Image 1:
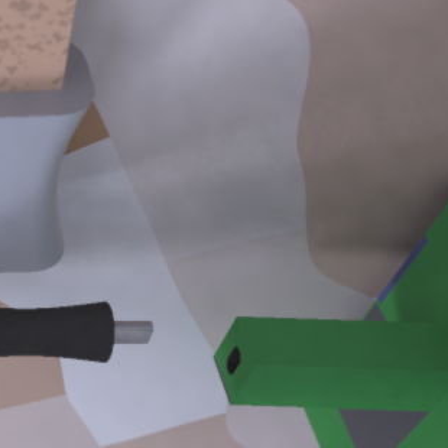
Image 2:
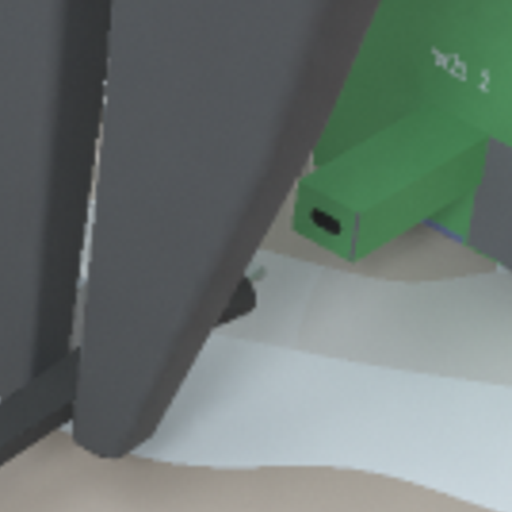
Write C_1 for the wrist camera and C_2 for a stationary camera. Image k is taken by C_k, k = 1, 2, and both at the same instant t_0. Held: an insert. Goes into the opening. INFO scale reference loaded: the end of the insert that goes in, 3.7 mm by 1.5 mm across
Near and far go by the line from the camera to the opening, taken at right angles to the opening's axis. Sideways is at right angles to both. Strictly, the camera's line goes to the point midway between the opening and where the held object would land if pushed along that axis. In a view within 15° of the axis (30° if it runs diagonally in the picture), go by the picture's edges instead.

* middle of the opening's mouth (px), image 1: (233,360)
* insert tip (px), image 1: (149,332)
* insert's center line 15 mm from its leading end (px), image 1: (26,332)
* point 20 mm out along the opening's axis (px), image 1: (70,355)
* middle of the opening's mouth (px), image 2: (325,222)
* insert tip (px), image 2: (253,266)
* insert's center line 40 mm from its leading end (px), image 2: (26,416)
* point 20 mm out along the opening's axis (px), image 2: (213,290)
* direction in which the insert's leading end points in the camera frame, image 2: [0.65, -0.30, 0.70]
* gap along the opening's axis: 10 mm
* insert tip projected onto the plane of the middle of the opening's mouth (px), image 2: (309,232)
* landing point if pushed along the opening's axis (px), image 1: (232,335)
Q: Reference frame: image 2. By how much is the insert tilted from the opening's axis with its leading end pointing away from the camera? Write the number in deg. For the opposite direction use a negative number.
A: 2
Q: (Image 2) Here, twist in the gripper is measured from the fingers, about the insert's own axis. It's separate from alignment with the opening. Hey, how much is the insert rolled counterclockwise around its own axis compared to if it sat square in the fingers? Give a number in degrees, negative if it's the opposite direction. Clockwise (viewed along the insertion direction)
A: 0
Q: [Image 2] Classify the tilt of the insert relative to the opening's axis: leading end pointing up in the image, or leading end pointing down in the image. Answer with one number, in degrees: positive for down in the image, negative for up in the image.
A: -1
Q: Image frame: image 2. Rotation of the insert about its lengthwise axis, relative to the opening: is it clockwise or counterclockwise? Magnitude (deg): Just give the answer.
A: 0°
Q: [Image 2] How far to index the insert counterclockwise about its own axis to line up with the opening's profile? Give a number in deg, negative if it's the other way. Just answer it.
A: 0
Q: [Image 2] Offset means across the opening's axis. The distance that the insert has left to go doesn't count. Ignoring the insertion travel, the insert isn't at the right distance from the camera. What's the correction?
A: Bring it closer to the camera.
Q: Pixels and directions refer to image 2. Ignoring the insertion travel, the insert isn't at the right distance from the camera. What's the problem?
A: It's too far from the camera.
